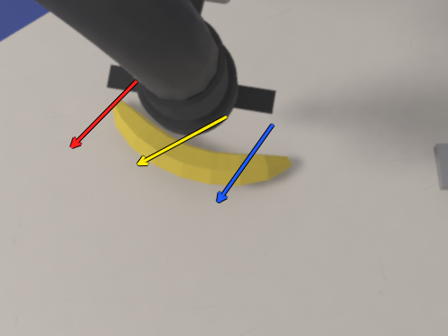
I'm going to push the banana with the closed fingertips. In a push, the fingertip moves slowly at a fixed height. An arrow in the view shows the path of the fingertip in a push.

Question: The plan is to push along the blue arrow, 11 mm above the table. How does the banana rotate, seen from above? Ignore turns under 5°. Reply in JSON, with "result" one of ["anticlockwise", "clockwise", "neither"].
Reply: {"result": "clockwise"}
